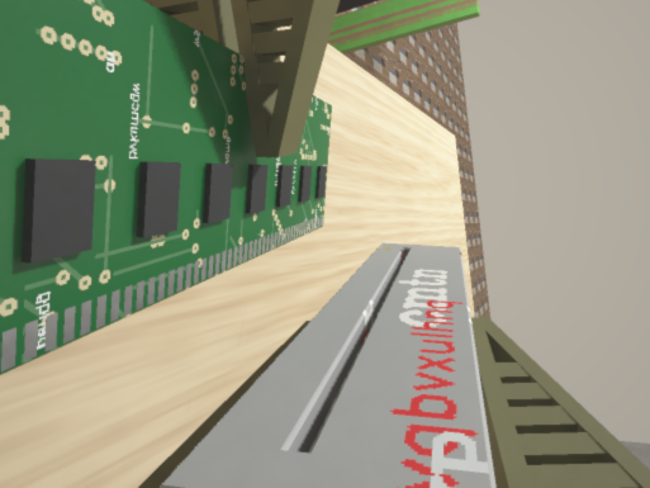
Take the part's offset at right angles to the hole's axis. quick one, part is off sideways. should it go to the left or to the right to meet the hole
to the right
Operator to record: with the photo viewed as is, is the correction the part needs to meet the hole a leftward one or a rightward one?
Rightward
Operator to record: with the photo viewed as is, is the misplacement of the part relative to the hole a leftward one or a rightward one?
Leftward
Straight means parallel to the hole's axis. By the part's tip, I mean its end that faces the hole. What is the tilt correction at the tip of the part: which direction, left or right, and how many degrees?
Right, 2.6°
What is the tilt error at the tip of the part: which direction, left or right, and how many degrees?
Left, 2.6°
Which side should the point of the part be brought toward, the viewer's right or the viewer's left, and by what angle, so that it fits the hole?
The viewer's right, 2.6°
